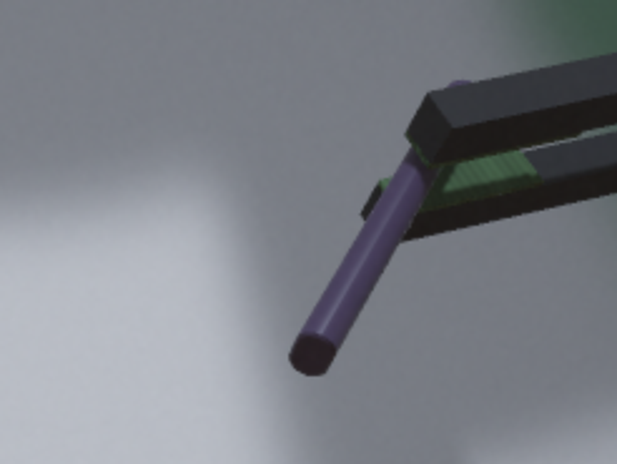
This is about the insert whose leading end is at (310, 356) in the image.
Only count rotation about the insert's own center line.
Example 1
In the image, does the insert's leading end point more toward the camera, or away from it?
Toward
